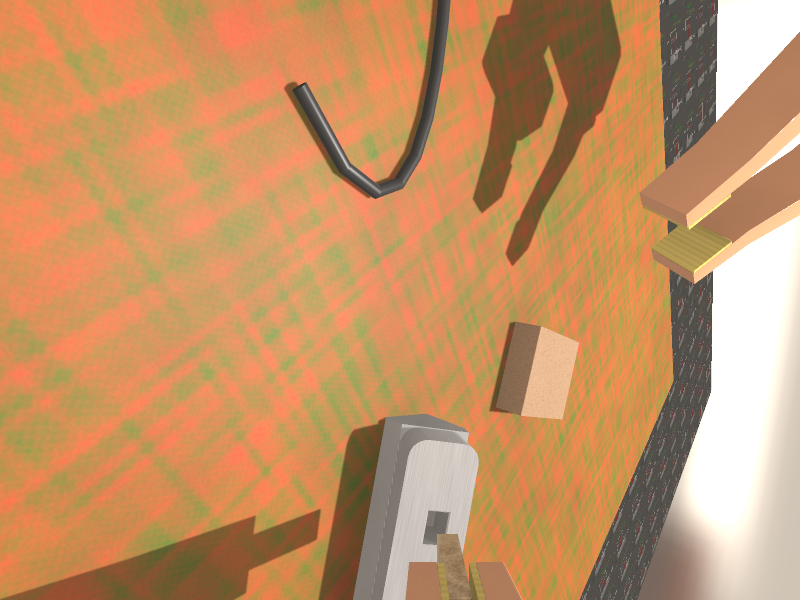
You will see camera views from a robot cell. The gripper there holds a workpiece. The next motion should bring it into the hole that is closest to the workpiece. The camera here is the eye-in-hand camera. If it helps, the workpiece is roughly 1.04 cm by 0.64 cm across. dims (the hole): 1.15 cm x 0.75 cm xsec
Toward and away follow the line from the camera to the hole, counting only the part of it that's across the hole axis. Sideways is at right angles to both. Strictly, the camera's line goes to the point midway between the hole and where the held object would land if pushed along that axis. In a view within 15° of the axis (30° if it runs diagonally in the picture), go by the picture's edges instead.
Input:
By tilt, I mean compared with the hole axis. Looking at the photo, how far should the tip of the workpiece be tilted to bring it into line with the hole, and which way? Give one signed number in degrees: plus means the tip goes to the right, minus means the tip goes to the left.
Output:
-10°
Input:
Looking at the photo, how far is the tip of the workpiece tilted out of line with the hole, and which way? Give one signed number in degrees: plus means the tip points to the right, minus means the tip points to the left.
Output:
10°
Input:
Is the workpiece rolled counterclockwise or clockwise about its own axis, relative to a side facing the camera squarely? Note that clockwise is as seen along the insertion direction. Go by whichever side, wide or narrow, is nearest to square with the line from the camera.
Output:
clockwise
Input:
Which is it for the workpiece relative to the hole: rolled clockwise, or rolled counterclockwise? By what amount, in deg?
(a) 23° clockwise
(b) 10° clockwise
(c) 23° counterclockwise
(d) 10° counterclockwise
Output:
d
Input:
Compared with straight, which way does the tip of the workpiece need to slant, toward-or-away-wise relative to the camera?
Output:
Toward the camera
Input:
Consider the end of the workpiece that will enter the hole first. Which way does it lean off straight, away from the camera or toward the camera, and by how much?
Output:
Away from the camera, 7°
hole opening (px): (436, 528)
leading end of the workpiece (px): (447, 549)
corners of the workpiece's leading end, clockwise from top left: (437, 533), (457, 533), (457, 566), (437, 566)
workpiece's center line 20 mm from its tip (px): (454, 590)
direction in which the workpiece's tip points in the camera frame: [0.00, 0.00, 1.00]
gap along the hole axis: 14.5 mm
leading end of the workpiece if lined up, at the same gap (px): (448, 552)
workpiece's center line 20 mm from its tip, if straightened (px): (468, 591)
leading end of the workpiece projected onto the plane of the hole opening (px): (434, 526)
